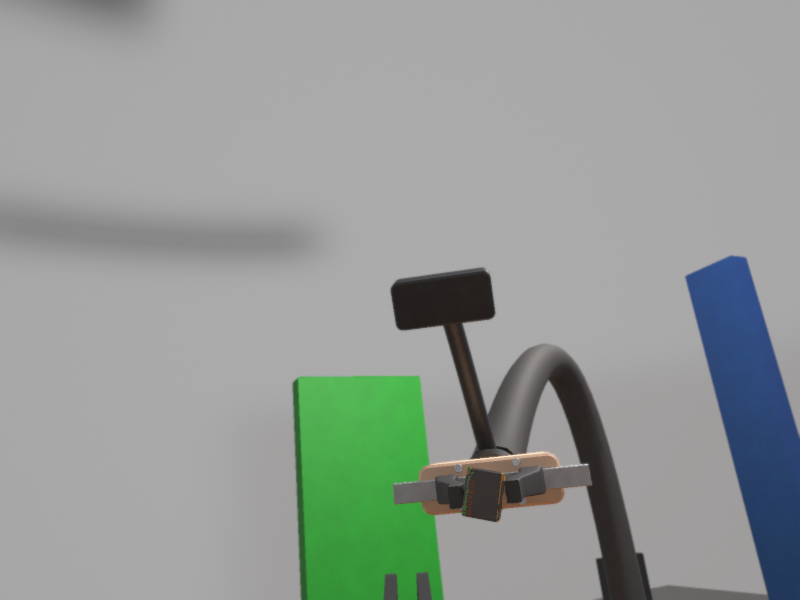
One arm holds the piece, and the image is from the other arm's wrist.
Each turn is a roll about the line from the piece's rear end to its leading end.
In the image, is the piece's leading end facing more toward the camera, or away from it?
Toward
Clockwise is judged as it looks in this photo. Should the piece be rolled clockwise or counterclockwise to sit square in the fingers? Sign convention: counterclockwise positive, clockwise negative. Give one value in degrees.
15
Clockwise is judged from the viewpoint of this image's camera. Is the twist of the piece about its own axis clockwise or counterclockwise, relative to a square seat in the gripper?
Clockwise
